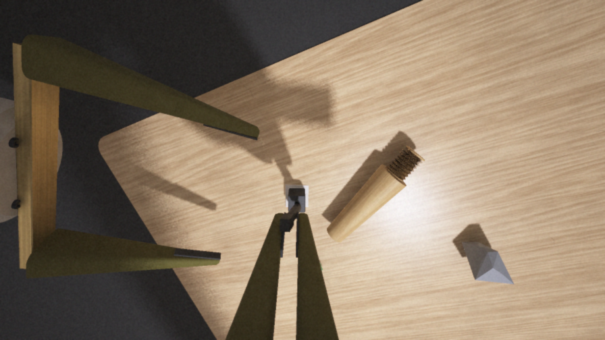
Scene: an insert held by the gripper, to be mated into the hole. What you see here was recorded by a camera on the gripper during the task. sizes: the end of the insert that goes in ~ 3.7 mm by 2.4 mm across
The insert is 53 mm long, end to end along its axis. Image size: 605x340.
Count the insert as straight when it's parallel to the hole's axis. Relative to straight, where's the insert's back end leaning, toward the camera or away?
It's leaning toward the camera.
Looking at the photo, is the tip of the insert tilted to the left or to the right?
To the right.
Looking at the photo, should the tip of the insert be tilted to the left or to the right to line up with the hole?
To the left.
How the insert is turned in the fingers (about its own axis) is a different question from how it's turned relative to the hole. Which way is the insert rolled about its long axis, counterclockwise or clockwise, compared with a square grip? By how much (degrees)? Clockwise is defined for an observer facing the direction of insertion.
Can't tell exactly from this view: probably between 34° clockwise and 21° counterclockwise. A closer look or another angle would help.
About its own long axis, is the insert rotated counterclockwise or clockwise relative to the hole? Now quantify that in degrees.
Unclear from this view: probably between 19° clockwise and 35° counterclockwise. I'd look again from closer, or from another side.
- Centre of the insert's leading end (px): (298, 205)
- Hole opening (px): (296, 204)
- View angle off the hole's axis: 28°
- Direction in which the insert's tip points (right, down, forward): [0.13, -0.06, 0.99]
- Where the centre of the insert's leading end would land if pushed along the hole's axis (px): (298, 205)
